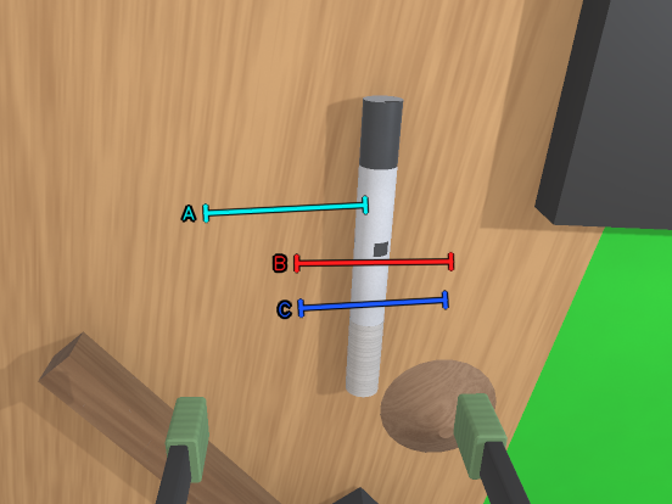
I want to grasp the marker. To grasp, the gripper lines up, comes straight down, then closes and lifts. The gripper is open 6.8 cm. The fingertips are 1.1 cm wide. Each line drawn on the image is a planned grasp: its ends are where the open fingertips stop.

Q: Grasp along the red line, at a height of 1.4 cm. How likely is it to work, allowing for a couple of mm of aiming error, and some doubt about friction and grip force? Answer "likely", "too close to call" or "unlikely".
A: unlikely
